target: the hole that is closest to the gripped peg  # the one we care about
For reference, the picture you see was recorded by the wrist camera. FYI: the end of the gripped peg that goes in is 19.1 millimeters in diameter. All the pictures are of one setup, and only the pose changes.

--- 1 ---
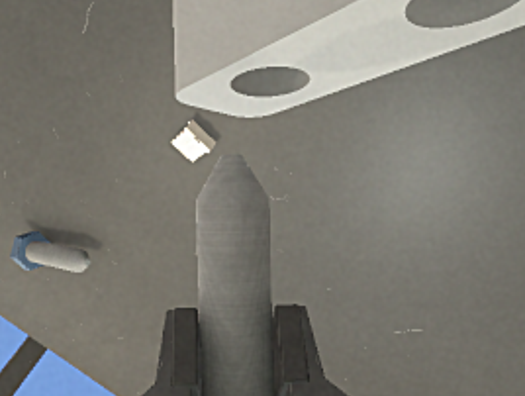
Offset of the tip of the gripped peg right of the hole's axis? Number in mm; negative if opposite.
-10.4
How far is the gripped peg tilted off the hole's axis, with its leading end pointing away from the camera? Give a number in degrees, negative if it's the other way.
-7
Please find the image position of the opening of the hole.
(269, 82)
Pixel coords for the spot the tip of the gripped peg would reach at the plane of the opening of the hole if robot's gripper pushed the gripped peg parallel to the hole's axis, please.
(229, 90)
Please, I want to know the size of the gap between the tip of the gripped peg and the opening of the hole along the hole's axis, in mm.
17.2

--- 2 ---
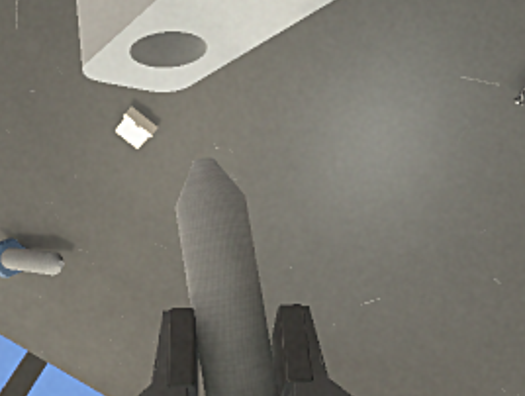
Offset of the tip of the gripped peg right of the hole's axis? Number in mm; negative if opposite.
6.2
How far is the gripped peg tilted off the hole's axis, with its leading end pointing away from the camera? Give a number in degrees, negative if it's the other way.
0
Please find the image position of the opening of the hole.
(168, 51)
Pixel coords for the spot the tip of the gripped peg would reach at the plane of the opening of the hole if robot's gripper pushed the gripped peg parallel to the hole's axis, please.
(193, 61)
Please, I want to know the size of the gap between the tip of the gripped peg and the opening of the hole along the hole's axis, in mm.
27.6

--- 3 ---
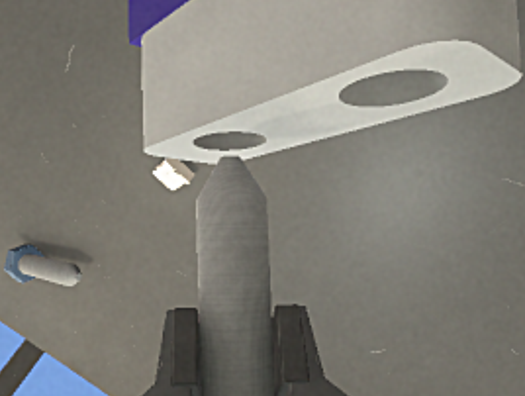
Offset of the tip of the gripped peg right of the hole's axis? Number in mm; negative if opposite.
0.0
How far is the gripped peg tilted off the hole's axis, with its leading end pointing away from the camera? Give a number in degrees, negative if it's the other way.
0
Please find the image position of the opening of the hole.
(229, 141)
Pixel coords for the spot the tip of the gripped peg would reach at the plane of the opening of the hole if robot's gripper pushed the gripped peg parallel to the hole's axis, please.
(229, 141)
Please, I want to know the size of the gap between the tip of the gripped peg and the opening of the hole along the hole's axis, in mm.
4.4

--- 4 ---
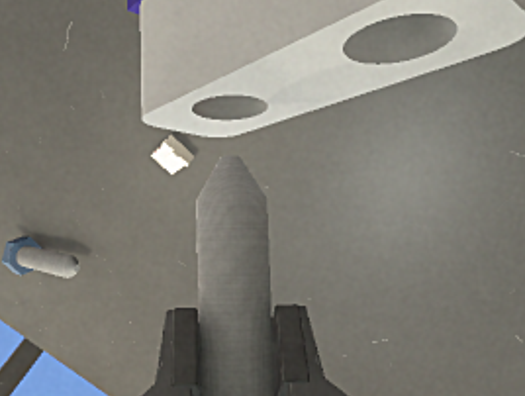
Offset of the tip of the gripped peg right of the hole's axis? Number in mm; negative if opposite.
-0.2
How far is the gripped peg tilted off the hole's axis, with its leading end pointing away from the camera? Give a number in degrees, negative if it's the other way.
0
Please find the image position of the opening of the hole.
(229, 108)
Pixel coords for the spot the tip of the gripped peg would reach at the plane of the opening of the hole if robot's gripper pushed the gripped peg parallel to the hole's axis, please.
(228, 113)
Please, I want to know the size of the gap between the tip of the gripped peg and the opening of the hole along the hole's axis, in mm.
12.1

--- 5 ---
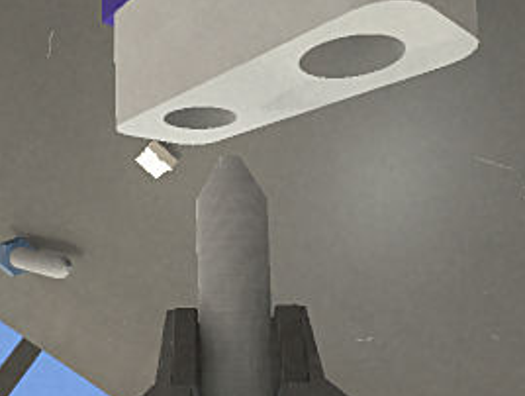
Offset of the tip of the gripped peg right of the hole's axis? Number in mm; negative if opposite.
7.7
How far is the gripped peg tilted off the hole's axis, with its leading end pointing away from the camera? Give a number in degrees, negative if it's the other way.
0
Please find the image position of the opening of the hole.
(200, 118)
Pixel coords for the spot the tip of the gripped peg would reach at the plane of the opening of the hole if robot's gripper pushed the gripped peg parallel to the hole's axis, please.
(228, 118)
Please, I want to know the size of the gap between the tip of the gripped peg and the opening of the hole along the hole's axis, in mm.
10.8

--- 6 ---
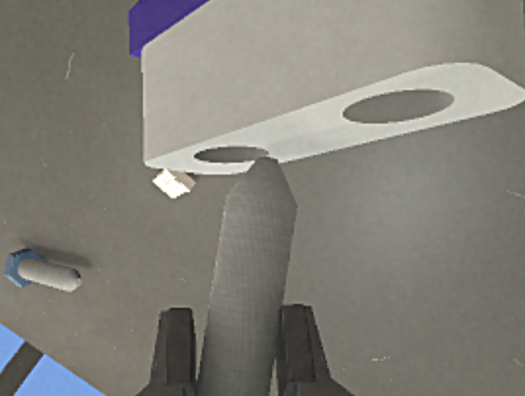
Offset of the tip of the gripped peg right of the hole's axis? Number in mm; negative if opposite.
9.8
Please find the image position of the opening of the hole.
(231, 155)
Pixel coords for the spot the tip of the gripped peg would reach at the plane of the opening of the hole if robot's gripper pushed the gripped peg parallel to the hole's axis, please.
(267, 155)
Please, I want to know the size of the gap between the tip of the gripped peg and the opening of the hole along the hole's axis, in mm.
1.2
